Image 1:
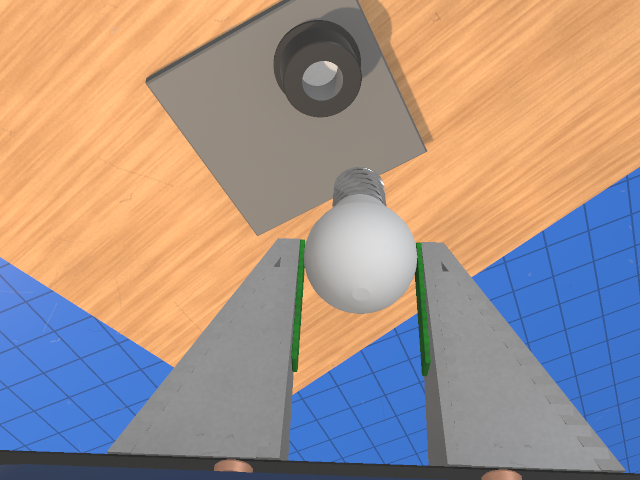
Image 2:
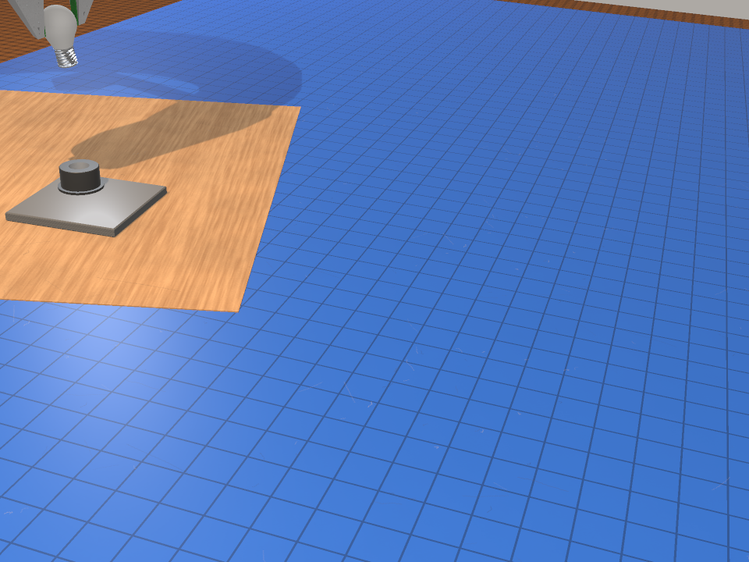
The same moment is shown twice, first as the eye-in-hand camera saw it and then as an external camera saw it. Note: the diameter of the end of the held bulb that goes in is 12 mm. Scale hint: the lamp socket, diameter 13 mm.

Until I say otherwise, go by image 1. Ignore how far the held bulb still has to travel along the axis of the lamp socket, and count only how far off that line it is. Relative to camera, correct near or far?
Far
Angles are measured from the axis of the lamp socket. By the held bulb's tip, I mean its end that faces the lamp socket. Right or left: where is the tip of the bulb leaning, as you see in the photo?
right
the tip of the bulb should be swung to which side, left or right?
left
